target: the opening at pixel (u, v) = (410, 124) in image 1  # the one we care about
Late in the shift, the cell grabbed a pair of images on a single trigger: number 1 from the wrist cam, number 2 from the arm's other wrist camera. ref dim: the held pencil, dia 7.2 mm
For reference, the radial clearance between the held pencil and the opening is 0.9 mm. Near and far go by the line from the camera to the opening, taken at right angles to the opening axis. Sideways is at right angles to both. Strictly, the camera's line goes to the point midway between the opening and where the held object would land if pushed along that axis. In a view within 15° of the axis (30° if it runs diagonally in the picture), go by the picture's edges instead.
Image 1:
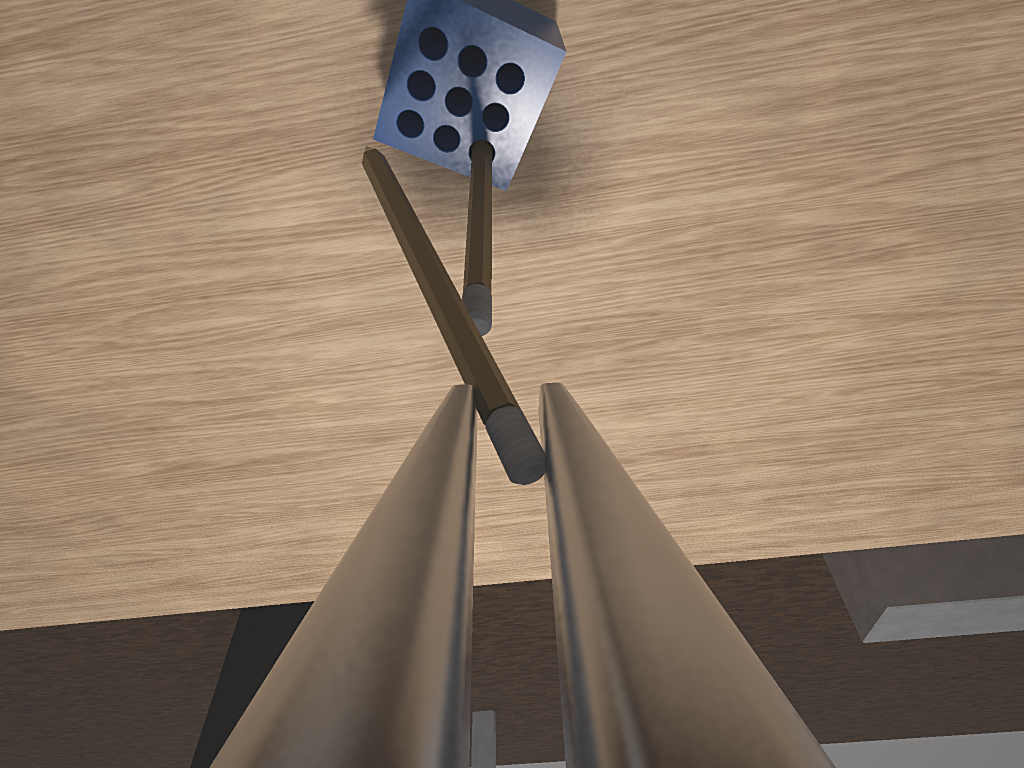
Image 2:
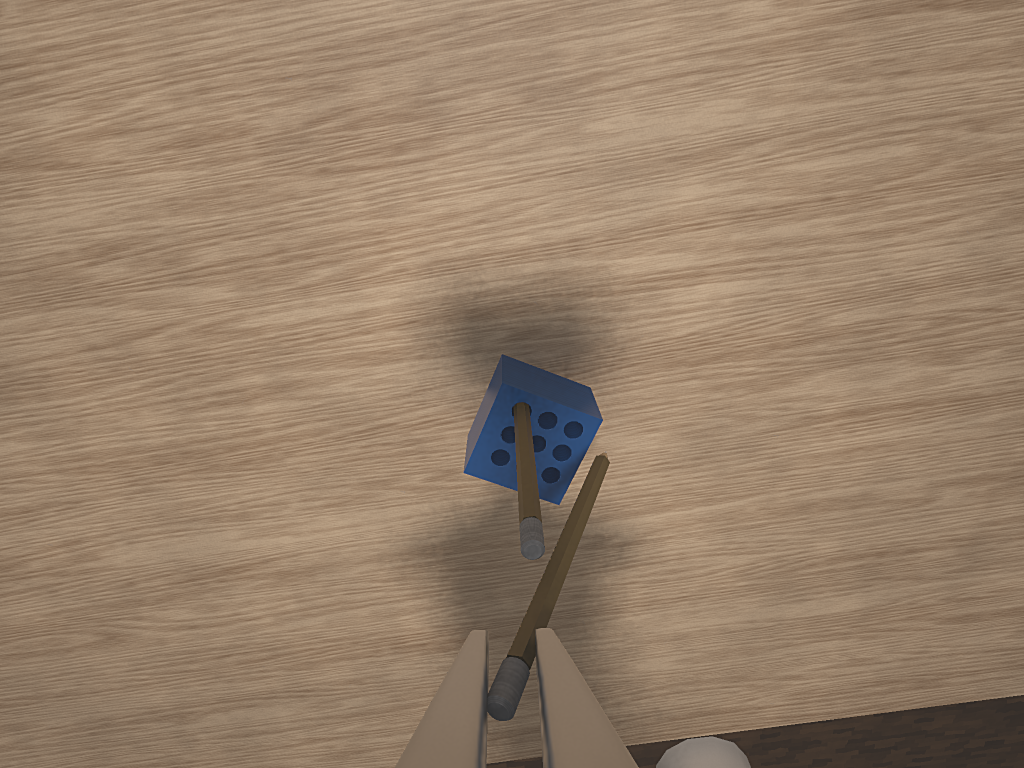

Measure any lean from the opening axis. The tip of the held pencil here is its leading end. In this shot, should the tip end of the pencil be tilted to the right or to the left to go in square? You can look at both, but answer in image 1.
It should be tilted to the right.

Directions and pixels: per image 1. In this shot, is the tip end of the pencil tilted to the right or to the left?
It's tilted to the left.

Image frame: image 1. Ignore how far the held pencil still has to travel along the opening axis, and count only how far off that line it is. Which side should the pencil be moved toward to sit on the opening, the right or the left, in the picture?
right

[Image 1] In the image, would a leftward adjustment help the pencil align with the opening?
No
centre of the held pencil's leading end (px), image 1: (366, 146)
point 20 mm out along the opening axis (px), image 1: (403, 148)
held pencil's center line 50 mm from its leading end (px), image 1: (406, 226)
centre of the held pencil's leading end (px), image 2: (605, 452)
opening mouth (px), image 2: (573, 430)
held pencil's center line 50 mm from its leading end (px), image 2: (579, 514)
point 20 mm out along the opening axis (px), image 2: (579, 451)
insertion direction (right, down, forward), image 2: [-0.02, -0.38, 0.93]
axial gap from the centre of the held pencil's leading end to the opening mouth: 20.1 mm
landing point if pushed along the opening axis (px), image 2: (598, 430)
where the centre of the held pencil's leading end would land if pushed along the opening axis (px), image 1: (376, 123)

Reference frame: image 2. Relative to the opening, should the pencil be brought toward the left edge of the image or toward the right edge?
It should be brought toward the left edge.

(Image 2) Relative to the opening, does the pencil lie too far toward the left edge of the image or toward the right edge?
It lies too far toward the right edge.
